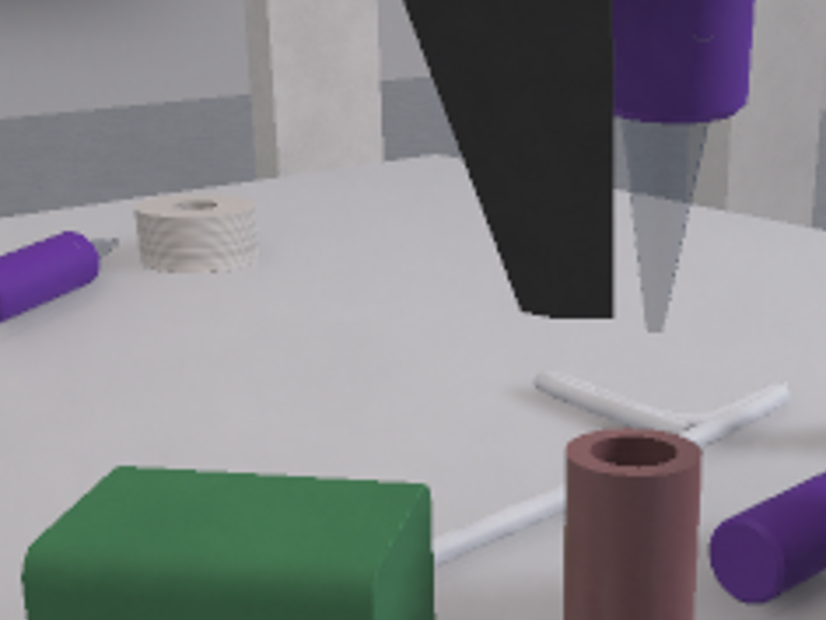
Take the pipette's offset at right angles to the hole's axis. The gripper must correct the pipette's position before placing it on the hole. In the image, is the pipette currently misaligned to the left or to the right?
To the right

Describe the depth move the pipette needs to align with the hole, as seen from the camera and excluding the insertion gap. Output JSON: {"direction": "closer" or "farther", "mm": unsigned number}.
{"direction": "closer", "mm": 2.3}

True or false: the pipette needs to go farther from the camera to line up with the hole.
False

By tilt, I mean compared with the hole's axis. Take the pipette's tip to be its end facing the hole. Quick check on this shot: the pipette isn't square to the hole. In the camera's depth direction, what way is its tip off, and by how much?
Away from the camera, 5°

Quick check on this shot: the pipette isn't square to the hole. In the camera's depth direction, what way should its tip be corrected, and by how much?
Toward the camera, 5°

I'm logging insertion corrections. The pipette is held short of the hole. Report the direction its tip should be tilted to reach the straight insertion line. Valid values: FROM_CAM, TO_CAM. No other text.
TO_CAM
